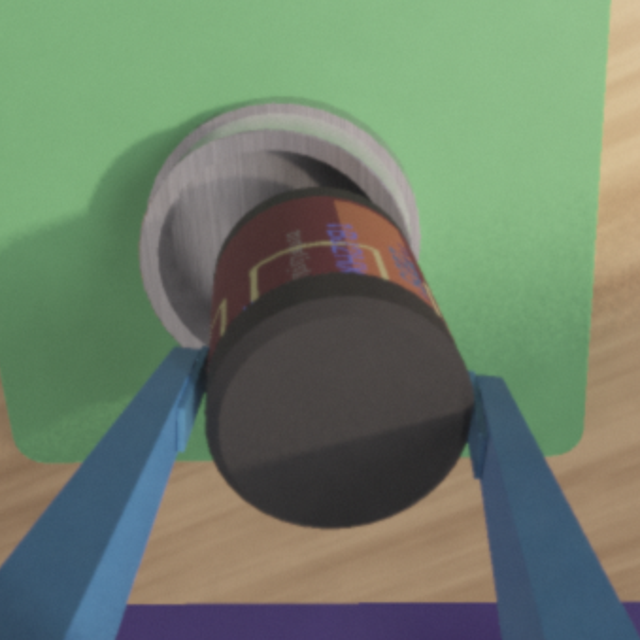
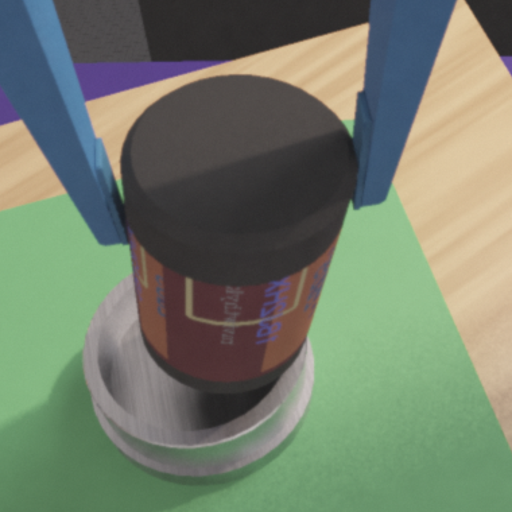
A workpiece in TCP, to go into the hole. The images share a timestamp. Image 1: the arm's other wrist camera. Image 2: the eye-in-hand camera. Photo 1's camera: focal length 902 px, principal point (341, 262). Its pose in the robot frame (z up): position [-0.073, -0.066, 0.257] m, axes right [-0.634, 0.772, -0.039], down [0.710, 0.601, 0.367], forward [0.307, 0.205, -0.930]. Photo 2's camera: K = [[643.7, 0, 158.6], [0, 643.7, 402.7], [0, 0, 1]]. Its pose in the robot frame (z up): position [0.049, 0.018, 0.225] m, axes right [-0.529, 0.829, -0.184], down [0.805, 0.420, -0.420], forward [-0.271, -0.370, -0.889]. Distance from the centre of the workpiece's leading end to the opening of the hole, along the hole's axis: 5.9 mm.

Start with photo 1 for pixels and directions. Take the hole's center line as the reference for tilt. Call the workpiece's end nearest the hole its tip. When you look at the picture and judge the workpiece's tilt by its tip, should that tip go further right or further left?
The tip should go further right.
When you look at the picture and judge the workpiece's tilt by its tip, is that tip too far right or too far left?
The tip is too far left.
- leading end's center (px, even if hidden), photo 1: (314, 279)
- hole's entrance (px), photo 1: (275, 265)
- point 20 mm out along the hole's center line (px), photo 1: (263, 306)
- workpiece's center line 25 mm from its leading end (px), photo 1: (325, 338)
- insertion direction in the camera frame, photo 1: [0.04, -0.37, 0.93]
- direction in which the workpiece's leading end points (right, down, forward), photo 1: [-0.10, -0.38, 0.92]
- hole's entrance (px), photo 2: (191, 341)
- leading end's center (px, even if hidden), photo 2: (222, 323)
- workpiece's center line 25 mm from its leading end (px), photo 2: (228, 254)
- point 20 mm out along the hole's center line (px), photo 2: (178, 294)
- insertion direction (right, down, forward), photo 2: [0.18, 0.42, 0.89]
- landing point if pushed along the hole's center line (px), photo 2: (225, 336)
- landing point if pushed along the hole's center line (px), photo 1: (316, 267)
